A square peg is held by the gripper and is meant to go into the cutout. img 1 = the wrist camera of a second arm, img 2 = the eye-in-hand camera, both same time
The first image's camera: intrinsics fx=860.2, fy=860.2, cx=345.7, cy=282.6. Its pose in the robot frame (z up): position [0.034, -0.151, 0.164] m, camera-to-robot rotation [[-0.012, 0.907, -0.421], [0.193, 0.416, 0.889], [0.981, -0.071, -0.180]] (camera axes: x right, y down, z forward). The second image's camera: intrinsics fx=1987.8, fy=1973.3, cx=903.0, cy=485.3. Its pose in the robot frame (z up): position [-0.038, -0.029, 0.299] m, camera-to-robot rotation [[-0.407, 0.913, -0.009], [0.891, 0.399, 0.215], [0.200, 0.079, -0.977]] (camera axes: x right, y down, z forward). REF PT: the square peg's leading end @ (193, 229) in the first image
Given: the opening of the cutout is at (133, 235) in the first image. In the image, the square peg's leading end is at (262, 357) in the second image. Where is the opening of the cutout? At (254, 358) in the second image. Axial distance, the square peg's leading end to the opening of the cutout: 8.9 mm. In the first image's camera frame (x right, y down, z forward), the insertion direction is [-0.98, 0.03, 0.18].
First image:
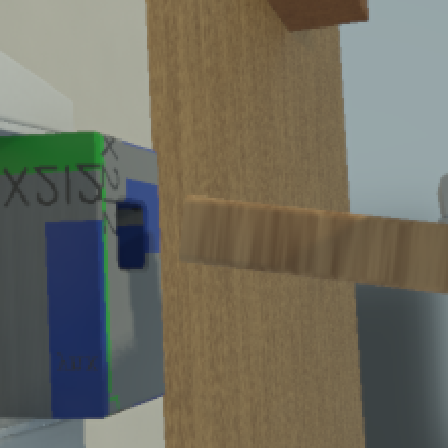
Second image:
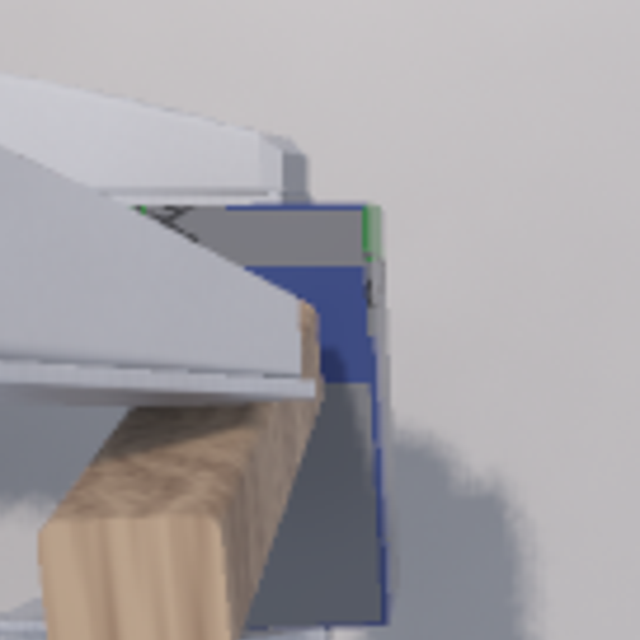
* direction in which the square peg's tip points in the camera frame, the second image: [-0.20, -0.27, 0.94]
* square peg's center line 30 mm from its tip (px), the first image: (394, 252)

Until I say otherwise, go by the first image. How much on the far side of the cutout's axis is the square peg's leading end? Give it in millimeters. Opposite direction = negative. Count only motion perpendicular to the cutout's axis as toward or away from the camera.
1.7

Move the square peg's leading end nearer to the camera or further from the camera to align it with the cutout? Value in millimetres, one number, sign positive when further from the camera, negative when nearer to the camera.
-1.7
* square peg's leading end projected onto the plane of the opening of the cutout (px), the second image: (273, 351)
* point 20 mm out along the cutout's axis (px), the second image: (224, 373)
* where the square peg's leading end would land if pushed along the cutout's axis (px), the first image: (137, 231)
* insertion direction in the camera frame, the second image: [-0.20, -0.12, 0.97]
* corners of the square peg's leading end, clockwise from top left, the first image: (185, 194), (208, 199), (201, 261), (178, 261)

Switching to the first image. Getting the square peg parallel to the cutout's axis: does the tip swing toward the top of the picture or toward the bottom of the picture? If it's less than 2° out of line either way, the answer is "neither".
down

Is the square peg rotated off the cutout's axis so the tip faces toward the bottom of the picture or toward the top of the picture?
up
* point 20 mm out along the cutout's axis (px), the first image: (263, 230)
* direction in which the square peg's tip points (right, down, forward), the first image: [-0.98, -0.12, 0.18]
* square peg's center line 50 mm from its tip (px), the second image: (176, 522)

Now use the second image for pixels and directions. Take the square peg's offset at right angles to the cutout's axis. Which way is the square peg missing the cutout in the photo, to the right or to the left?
It's missing it to the right.
